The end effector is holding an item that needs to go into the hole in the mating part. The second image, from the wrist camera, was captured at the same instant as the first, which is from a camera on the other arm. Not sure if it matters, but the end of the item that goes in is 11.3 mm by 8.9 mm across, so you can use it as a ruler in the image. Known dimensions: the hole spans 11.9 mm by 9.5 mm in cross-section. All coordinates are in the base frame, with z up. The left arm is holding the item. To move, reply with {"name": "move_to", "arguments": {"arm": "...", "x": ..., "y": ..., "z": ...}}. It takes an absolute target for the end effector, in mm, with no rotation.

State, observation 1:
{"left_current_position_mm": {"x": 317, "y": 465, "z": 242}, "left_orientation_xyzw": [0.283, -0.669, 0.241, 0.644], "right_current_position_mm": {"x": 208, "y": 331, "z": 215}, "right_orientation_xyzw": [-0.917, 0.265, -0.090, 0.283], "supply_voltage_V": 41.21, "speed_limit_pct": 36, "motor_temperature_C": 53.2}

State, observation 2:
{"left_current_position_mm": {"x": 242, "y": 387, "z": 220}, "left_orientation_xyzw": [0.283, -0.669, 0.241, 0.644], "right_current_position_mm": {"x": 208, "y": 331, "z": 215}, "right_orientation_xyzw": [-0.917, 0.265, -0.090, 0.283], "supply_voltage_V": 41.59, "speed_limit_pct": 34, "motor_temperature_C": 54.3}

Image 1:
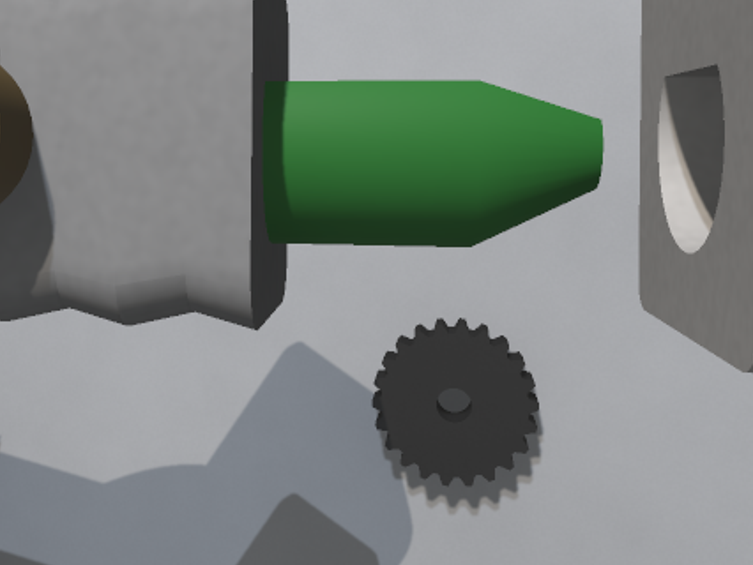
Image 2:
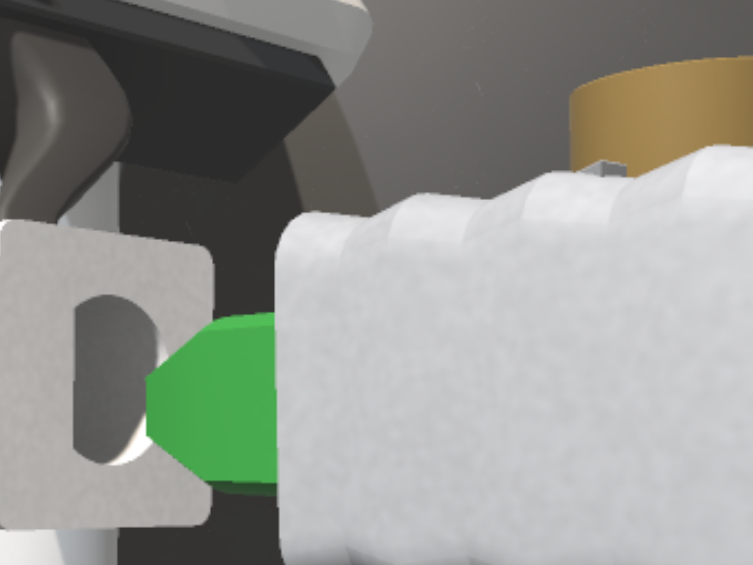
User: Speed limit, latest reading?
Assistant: 34%
